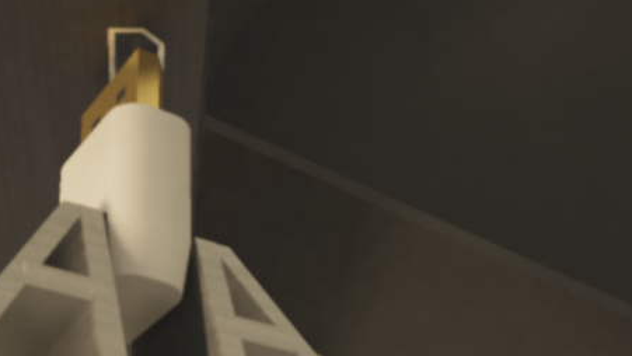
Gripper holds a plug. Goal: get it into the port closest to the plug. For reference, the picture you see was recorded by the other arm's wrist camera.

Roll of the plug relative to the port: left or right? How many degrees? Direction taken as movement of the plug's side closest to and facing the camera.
right, 28.7°
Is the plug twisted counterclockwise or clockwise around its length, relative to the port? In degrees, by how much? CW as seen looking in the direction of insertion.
clockwise, 28.7°
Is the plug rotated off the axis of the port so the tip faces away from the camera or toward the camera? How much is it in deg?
away, 4.0°
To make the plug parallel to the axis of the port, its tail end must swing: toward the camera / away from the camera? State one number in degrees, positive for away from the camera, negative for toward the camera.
4.0
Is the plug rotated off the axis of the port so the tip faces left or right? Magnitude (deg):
0.0°
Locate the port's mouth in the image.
[136, 71]
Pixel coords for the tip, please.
[126, 87]
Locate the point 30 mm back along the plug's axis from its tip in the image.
[119, 308]
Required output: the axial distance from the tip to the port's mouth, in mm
2 mm
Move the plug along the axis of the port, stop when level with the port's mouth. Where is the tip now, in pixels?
[126, 71]
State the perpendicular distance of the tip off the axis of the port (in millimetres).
1 mm
